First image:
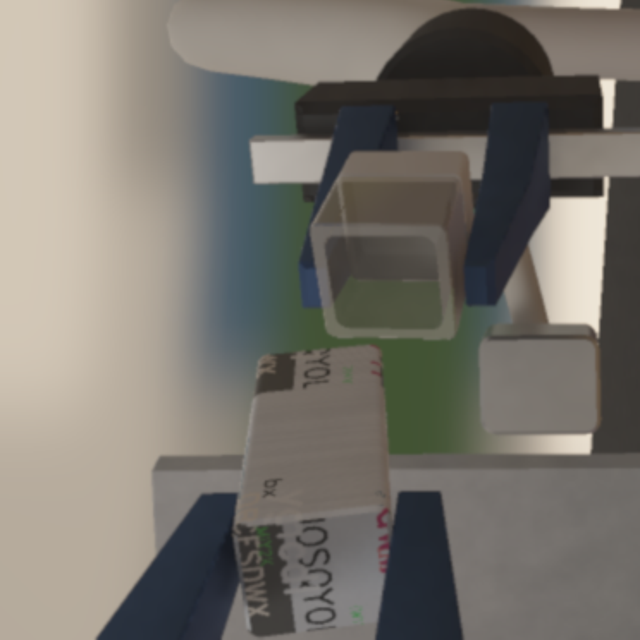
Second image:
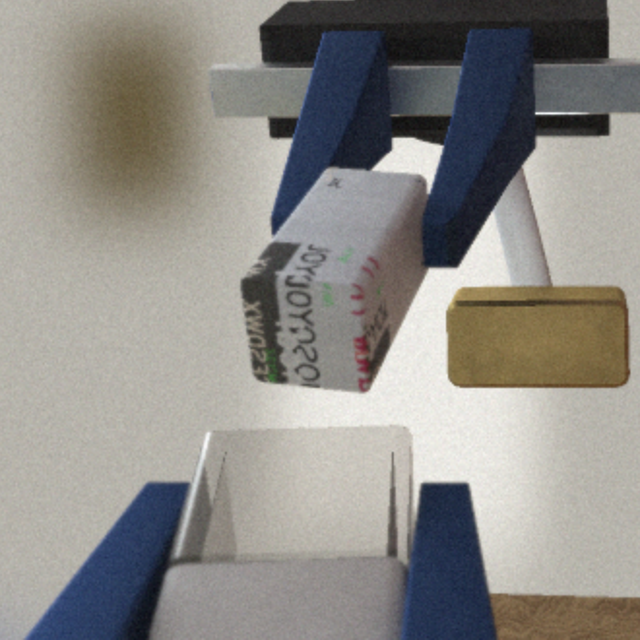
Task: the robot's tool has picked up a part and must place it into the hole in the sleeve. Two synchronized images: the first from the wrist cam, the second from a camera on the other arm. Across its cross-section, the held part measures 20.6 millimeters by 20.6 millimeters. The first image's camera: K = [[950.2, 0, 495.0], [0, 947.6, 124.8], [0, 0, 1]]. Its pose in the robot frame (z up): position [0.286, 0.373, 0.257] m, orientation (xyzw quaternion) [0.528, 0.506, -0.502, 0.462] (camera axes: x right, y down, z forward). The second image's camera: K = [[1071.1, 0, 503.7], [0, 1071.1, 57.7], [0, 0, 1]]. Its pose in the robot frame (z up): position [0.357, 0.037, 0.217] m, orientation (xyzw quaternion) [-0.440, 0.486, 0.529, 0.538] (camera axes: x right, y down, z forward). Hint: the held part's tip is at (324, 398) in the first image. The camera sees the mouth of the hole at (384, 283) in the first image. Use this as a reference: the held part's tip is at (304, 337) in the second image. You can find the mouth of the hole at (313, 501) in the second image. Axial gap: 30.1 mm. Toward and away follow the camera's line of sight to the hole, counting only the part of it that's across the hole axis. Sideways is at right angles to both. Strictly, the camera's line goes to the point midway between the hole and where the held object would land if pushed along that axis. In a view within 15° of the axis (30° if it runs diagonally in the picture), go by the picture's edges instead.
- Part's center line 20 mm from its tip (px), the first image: (321, 478)
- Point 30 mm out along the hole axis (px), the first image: (347, 384)
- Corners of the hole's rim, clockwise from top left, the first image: (322, 235), (434, 236), (444, 329), (337, 328)
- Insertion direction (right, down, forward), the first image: [0.11, -0.42, 0.90]
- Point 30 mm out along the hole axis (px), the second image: (333, 352)
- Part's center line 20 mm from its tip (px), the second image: (346, 270)
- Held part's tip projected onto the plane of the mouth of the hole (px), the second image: (279, 485)
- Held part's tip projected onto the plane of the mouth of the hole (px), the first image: (364, 296)
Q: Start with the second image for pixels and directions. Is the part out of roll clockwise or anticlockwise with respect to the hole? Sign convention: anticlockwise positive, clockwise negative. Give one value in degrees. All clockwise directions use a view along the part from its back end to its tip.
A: -3
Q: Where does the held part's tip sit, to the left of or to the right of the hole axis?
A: Left
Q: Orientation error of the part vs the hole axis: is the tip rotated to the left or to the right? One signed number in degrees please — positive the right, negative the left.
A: -15
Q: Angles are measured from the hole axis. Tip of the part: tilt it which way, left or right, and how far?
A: 15° to the right
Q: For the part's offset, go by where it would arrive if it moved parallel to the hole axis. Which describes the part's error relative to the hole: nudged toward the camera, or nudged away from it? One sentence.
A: It's nudged toward the camera.
